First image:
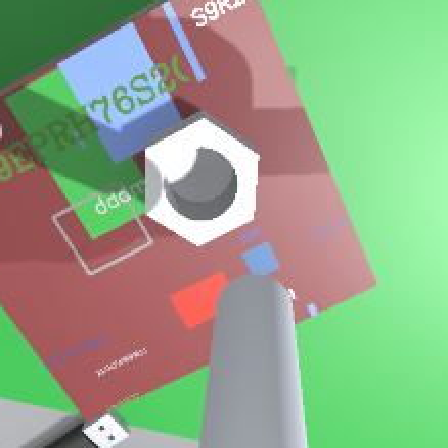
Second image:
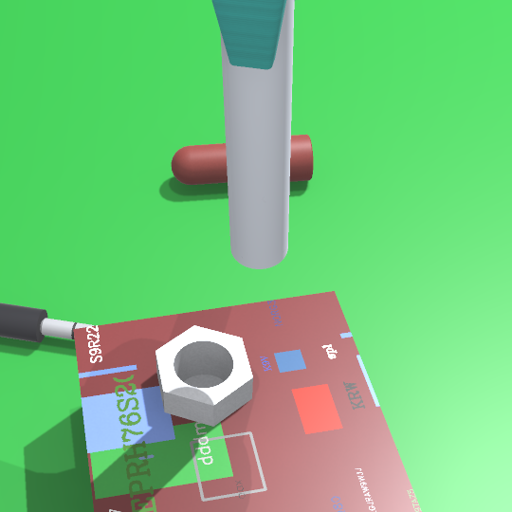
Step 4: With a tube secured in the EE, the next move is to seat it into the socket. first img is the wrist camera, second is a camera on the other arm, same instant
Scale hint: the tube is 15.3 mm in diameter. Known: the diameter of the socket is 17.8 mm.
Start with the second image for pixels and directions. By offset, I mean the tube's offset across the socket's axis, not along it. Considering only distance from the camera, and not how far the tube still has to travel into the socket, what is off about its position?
It is too far from the camera

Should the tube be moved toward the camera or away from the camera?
toward the camera

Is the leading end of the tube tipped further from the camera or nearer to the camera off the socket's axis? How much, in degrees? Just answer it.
5.2° further

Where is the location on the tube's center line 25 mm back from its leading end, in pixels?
(258, 181)

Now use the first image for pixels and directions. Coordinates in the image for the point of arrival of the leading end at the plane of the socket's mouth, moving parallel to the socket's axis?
(238, 238)

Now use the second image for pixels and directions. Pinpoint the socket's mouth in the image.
(203, 363)

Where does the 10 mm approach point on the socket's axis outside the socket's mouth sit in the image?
(203, 342)

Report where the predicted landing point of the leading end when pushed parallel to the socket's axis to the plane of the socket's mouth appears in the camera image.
(254, 350)

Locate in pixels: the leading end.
(259, 247)

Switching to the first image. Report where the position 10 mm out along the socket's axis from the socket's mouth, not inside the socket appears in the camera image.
(202, 196)

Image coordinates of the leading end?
(254, 310)

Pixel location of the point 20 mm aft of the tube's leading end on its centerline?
(253, 355)

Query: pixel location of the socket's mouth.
(201, 185)
